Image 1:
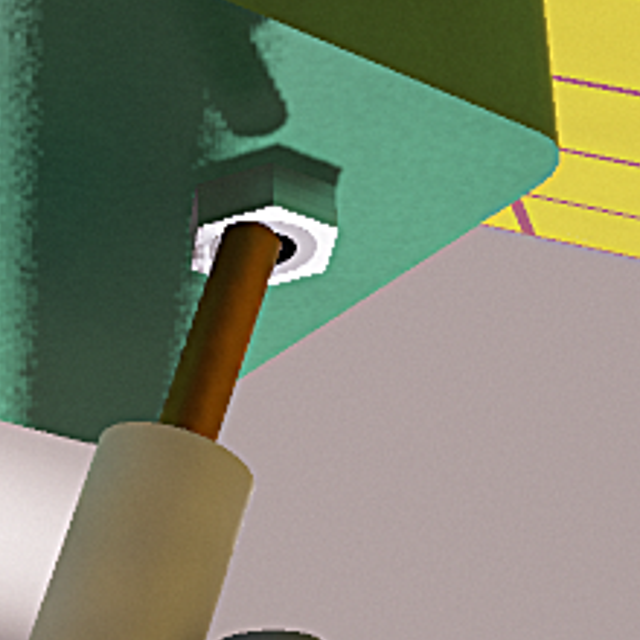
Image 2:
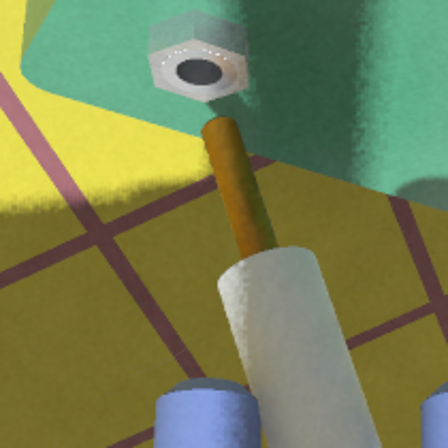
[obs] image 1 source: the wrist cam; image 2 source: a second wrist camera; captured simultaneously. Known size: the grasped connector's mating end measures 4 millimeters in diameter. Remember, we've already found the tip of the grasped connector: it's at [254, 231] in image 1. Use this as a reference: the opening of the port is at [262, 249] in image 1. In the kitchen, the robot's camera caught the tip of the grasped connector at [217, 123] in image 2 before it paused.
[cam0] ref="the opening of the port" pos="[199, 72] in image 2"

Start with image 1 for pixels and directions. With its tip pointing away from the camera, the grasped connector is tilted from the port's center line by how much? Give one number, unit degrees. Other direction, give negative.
3
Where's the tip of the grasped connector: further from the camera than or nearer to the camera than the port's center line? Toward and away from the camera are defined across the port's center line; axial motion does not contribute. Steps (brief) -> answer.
Image 1: tip at [254, 231], port at [262, 249]
Image 2: tip at [217, 123], port at [199, 72]
Let g be the gap along the axis, d the offset away from image 1's camera, and s the offset to the right in image 1
s ≈ -0.5 mm
In image 1 it looks -1.2 mm out along the axis: 0.86 g + 0.51 d = -1.2
In image 2 it looks 5.1 mm out along the axis: 0.83 g - 0.53 d + 0.15 s = 5.1
Solving: g = 2.3 mm, d = -6.2 mm
Final answer: nearer
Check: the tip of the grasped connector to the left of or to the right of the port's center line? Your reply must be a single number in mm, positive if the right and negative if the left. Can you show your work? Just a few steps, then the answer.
Tip at [254, 231], port at [262, 249]
Gap along the axis ≈ 2.3 mm
Pushed straight in, it lands at [253, 202]
Its miss has a component of 7.7 px to the left
Scale that way ≈ 14.63 px/mm
Offset = 7.7 / 14.63 = 0.5 mm
Final answer: -0.5
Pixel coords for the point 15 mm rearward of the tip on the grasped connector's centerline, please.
[189, 424]
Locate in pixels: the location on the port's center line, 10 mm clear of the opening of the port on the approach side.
[268, 377]
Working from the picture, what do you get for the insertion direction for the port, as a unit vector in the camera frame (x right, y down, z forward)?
[0.00, -0.95, 0.32]
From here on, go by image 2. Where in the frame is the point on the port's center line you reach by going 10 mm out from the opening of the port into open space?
[195, 159]
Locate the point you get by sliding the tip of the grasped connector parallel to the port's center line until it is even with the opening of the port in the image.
[218, 105]
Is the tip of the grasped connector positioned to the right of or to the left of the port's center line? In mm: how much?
2.1 mm right
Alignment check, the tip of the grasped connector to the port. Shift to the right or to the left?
left
